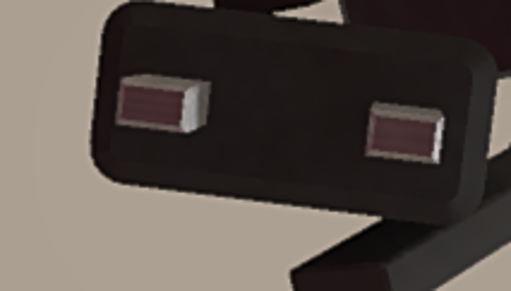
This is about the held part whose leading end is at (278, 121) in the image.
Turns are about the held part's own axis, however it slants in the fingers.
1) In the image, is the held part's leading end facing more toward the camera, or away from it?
toward
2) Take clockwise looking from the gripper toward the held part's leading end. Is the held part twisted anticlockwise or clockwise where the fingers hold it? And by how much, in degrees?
anticlockwise, 22°
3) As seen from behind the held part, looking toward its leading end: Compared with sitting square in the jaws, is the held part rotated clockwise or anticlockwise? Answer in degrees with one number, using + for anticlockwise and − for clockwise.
22
